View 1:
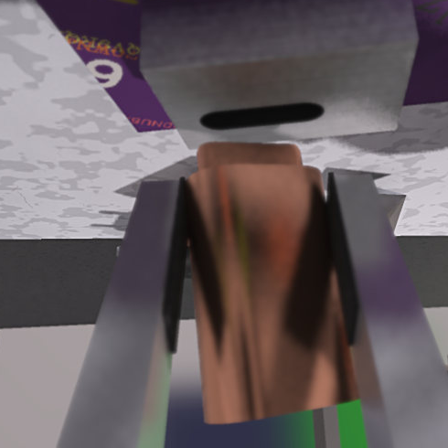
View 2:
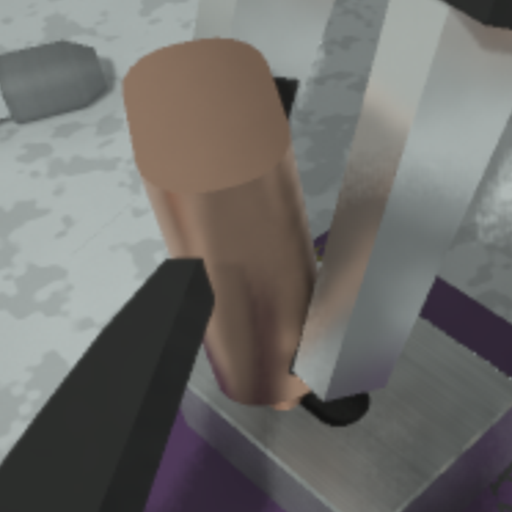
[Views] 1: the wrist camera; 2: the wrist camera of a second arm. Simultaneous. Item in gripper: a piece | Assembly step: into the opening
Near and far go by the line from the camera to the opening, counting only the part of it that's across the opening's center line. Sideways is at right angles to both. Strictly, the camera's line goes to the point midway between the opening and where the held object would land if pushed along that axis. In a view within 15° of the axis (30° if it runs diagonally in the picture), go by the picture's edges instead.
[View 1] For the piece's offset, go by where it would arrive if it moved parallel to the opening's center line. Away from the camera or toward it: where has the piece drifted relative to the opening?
Away from it
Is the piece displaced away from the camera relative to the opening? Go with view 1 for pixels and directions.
Yes
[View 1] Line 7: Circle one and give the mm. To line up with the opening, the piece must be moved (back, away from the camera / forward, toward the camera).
Forward, toward the camera, 2.9 mm
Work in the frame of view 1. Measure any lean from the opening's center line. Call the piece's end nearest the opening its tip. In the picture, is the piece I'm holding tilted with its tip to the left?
Yes
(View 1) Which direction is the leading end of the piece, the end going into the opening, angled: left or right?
left
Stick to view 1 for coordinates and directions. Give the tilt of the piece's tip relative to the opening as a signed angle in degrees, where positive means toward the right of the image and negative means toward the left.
-4°
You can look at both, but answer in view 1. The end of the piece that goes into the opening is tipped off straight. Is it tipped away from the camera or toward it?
toward
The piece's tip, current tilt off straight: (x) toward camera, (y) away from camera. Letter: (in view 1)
x
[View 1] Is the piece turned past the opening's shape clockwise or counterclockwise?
clockwise
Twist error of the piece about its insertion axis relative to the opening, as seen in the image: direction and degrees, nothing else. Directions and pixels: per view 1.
clockwise 28°
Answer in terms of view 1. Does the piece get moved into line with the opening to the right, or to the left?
right
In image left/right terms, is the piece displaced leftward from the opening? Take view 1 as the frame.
Yes
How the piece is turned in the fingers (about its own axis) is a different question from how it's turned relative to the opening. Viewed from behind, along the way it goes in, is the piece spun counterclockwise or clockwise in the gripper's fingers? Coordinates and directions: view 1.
clockwise
